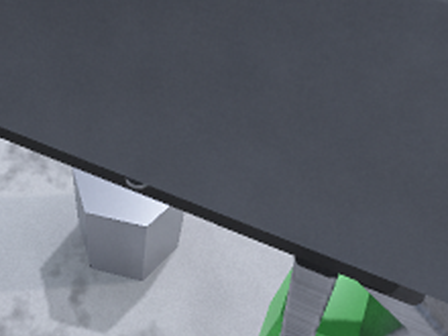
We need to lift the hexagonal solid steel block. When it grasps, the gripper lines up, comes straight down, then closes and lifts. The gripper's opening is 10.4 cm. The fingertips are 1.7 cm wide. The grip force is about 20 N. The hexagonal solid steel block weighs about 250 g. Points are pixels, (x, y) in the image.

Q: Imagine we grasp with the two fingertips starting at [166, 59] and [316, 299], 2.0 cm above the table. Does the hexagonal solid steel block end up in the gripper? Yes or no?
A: No
